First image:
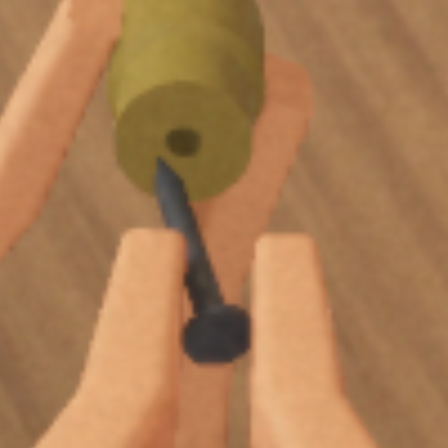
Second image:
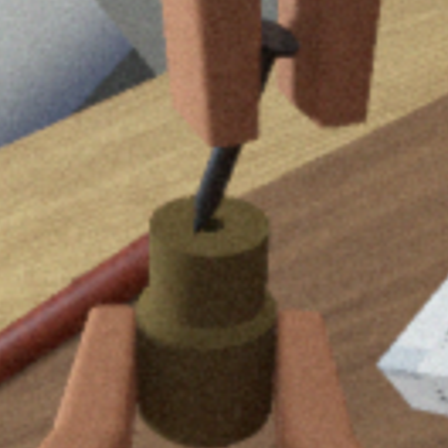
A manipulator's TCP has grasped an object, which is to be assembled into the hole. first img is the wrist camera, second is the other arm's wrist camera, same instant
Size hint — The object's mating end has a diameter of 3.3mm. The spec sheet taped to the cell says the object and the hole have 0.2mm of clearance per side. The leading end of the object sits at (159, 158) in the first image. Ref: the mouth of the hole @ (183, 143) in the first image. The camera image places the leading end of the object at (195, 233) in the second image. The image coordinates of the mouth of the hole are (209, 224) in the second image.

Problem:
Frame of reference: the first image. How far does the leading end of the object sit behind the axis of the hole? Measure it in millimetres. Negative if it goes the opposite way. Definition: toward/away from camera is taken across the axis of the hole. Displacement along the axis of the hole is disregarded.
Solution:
2.0
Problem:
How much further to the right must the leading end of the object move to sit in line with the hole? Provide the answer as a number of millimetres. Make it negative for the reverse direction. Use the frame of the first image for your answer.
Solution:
2.5
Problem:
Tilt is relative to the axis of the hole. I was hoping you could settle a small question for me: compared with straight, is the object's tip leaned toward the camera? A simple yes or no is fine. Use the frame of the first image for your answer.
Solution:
Yes
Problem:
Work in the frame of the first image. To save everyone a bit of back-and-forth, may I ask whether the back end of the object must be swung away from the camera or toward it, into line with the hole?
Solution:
Toward
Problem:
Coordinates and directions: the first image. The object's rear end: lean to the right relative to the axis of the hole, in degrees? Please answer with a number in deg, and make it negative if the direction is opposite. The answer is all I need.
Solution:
14
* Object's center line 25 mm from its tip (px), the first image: (212, 317)
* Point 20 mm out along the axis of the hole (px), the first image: (178, 244)
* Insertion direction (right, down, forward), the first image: [-0.04, -0.47, 0.88]
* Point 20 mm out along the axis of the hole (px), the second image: (213, 75)
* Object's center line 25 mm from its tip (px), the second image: (261, 57)
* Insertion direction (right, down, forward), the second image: [-0.03, 0.88, 0.48]
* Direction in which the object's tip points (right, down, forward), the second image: [-0.31, 0.81, 0.50]
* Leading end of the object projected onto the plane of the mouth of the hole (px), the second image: (195, 234)
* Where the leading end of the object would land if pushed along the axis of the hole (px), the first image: (159, 157)
